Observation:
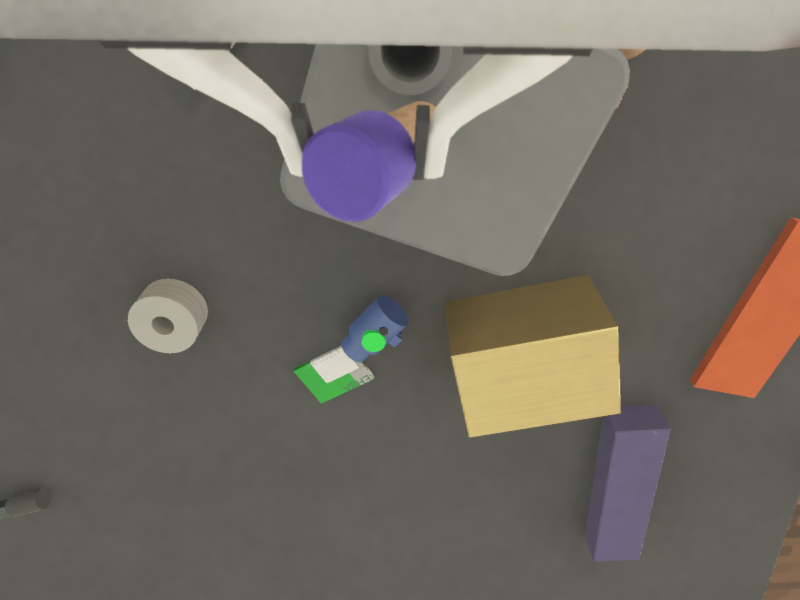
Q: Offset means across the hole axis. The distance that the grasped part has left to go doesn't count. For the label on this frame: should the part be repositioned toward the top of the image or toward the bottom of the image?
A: Top
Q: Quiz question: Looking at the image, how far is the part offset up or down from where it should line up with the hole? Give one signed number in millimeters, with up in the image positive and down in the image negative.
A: -18 mm
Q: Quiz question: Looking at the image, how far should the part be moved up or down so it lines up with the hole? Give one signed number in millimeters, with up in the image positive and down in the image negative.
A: +18 mm
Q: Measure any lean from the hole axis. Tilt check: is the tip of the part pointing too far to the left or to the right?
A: right
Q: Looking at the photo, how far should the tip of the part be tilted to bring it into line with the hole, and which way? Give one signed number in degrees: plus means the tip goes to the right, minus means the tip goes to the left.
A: -21°
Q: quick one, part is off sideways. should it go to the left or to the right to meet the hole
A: to the left
